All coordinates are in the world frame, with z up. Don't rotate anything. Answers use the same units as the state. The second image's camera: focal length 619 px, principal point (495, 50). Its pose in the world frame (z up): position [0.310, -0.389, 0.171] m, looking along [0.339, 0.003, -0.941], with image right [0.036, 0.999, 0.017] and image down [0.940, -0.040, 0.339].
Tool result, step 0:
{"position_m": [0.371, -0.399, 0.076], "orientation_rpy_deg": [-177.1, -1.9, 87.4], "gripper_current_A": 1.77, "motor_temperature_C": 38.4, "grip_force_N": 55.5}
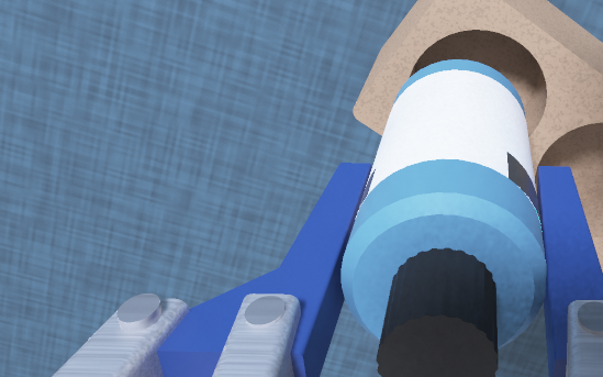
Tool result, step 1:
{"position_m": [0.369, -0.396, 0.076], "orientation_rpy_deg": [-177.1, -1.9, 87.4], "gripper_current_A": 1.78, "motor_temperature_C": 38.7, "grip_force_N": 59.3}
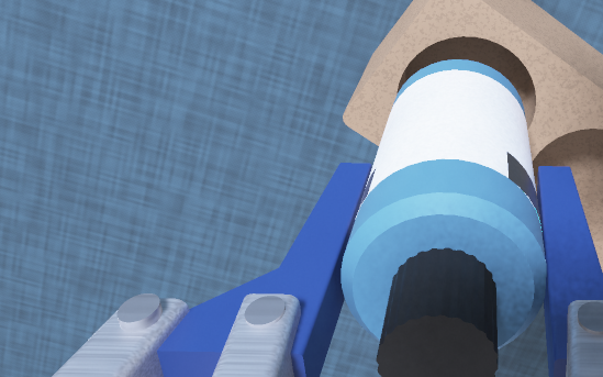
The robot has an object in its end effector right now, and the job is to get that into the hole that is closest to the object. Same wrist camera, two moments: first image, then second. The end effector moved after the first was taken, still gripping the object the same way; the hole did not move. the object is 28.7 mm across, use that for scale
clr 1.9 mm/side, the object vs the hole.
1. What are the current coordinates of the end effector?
[0.369, -0.396, 0.076]
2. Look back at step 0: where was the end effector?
[0.371, -0.399, 0.076]
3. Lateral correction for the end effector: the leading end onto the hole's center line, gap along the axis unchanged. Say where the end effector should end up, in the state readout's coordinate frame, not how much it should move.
[0.370, -0.395, 0.076]
